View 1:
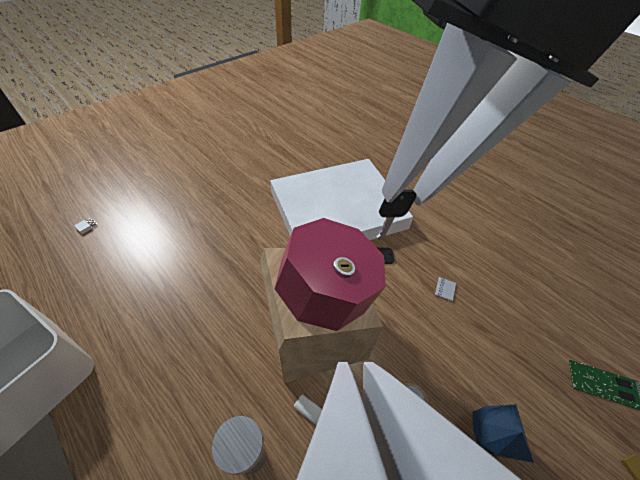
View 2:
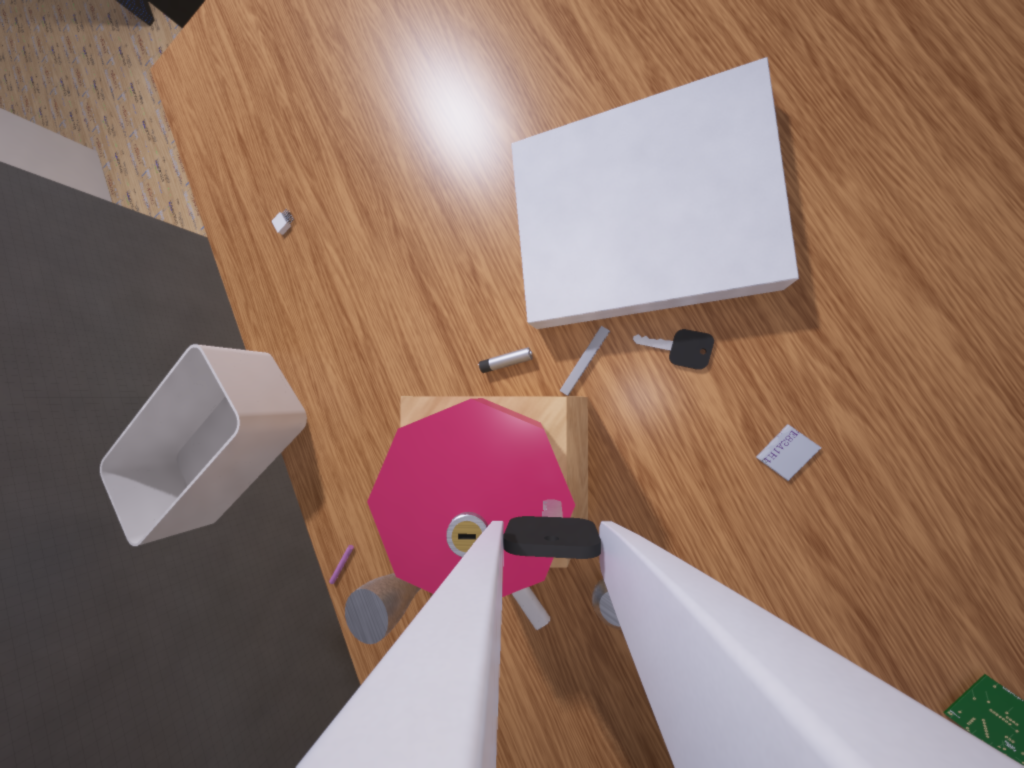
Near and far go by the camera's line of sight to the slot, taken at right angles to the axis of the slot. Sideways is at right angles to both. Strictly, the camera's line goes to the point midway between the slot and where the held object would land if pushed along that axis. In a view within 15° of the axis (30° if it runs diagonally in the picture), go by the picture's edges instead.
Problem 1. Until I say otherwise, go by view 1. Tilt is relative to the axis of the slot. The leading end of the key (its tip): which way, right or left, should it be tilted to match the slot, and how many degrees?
Left, 4.6°
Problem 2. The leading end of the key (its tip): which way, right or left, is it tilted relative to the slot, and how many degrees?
Right, 4.6°
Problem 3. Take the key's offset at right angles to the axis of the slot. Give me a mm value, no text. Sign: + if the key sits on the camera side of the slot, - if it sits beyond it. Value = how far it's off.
-37.6
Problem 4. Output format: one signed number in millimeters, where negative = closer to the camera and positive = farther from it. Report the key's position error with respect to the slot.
37.6
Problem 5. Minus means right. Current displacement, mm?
-11.7 mm
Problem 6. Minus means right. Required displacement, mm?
11.7 mm
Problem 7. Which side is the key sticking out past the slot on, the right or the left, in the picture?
right
